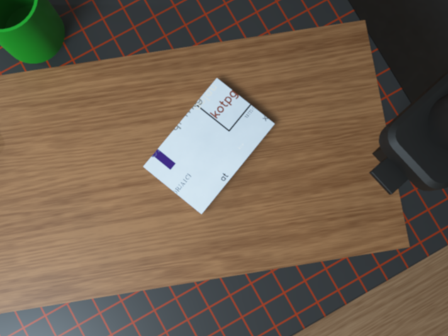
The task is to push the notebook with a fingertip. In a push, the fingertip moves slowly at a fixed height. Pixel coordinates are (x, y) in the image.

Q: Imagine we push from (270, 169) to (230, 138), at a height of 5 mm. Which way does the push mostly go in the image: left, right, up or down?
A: left

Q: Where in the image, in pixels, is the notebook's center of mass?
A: (209, 145)

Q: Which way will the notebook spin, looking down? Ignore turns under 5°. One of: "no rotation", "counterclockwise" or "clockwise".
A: counterclockwise
